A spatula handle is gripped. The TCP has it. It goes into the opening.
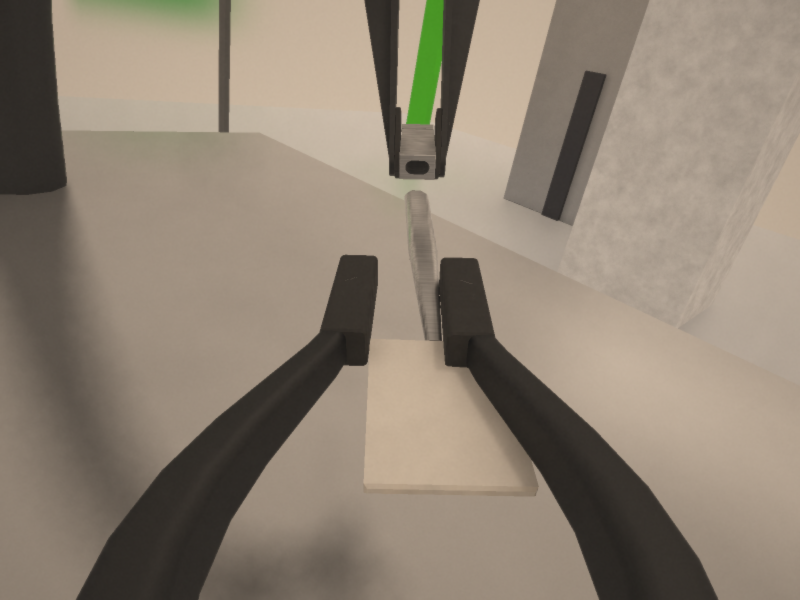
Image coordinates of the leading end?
[415, 193]

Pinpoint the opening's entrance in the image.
[417, 167]

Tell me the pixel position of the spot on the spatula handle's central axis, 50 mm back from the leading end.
[423, 259]

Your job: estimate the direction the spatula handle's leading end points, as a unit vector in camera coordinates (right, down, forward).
[-0.02, -0.57, 0.82]

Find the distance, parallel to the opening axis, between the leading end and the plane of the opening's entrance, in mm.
24.6 mm

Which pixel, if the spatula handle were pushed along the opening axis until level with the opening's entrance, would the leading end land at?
[416, 170]

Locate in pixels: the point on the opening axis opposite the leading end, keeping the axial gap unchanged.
[417, 190]

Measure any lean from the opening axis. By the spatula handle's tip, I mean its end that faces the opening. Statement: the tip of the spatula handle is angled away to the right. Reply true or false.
false

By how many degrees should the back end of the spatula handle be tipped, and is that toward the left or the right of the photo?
2.8°, toward the left.

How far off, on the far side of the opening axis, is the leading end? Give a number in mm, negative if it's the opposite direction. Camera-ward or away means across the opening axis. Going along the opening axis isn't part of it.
1.3

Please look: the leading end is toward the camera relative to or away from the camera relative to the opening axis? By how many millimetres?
away, 1.3 mm

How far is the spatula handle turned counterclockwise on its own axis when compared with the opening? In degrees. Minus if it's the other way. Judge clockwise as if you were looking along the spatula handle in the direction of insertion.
-2.7

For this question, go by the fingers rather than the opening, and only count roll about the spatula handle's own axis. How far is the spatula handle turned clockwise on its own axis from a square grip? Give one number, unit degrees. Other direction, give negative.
2.7
